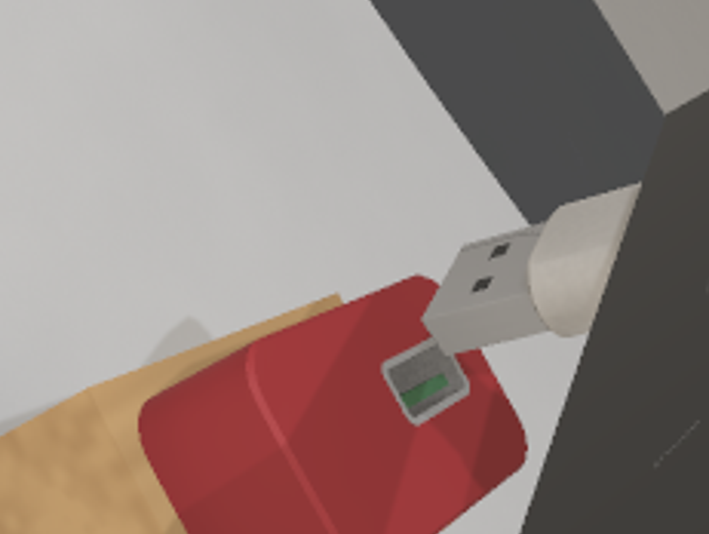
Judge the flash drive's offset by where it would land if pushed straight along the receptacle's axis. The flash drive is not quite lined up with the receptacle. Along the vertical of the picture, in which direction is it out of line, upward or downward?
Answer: Upward
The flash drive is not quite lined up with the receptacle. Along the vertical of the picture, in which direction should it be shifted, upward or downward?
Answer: Downward
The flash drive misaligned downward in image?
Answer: No
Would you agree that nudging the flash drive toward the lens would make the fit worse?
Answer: Yes
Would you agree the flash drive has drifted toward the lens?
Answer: Yes
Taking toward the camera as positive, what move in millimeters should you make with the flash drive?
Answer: -3.0 mm
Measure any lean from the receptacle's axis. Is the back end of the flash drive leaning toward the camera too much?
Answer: Yes
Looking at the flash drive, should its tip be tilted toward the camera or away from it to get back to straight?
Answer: toward
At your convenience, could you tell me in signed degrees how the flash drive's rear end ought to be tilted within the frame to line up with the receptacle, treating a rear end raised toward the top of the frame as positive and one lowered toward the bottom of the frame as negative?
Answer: +11°
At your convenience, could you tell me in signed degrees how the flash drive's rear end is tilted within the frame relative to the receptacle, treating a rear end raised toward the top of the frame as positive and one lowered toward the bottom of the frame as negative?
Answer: -11°
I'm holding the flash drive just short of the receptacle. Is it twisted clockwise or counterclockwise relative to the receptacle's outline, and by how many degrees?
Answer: Counterclockwise, 24 degrees.
